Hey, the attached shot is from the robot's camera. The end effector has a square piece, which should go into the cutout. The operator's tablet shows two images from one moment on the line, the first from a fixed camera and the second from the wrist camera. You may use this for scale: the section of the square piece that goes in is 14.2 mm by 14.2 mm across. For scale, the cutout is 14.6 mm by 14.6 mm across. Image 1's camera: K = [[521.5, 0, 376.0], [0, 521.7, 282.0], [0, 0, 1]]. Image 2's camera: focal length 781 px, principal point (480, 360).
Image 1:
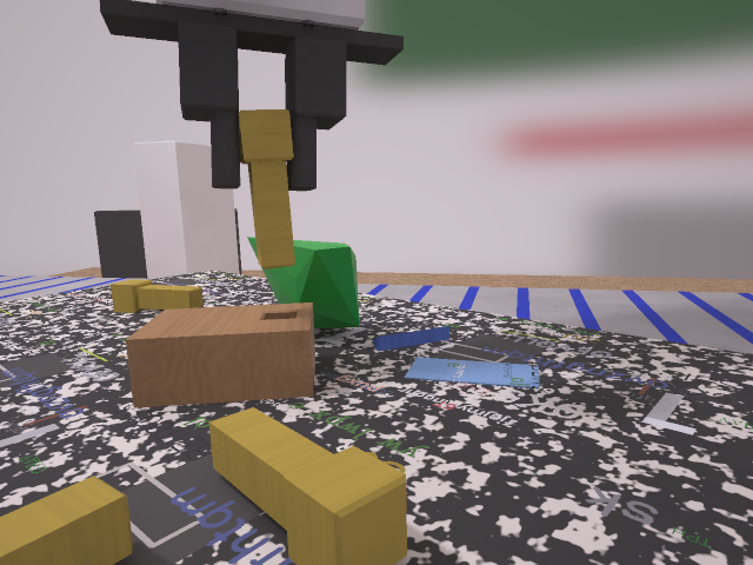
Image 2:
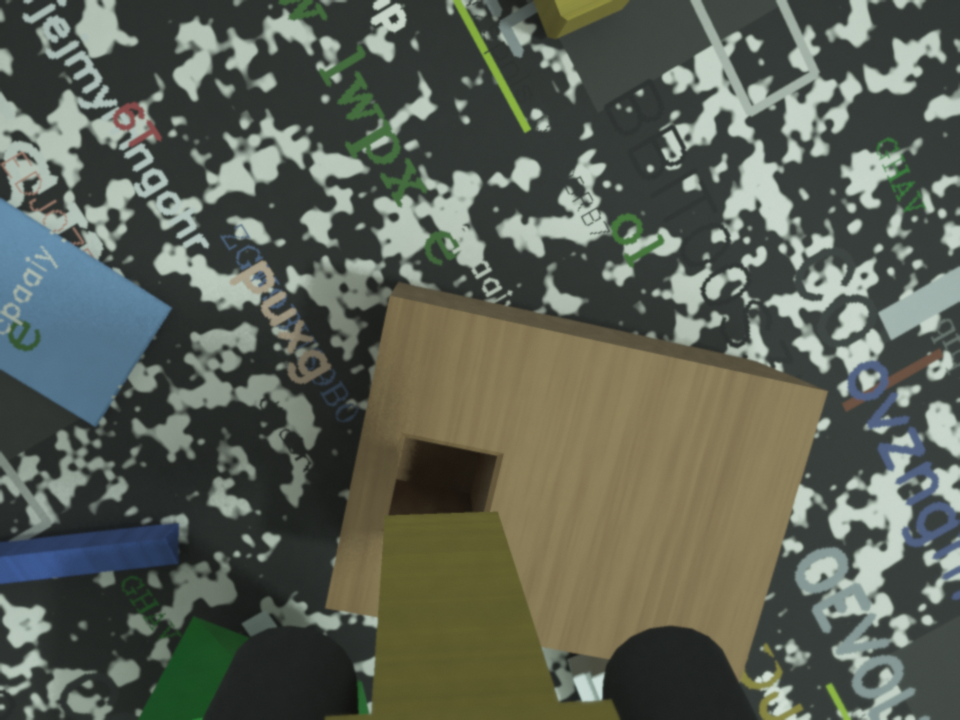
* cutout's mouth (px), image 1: (280, 314)
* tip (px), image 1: (276, 265)
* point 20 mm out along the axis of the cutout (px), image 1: (277, 269)
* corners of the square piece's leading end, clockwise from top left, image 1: (260, 265), (288, 262), (293, 266), (264, 269)
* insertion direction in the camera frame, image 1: [0.03, 0.98, 0.18]
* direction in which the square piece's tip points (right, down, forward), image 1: [0.06, 0.98, 0.19]
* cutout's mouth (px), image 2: (441, 492)
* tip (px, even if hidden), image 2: (441, 563)
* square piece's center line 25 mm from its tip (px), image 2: (453, 673)
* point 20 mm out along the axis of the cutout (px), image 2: (442, 544)
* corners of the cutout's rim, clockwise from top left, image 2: (404, 438), (497, 457), (477, 544), (385, 527)
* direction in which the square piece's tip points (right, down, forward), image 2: [-0.09, -0.17, 0.98]
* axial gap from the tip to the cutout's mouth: 21.6 mm
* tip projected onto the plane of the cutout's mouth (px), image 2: (440, 504)
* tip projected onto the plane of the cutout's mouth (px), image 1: (279, 313)

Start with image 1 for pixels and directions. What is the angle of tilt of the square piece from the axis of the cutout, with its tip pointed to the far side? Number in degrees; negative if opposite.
0.2

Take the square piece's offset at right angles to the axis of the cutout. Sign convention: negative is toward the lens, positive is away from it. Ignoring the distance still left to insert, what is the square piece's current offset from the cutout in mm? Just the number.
1.9

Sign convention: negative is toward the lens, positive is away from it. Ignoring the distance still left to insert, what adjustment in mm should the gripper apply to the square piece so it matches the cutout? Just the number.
-1.9

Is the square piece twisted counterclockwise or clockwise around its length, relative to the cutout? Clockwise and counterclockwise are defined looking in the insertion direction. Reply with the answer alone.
counterclockwise

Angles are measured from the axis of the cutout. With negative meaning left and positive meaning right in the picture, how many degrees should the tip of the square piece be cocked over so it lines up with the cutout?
-2.2°

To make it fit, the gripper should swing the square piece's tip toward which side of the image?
Left
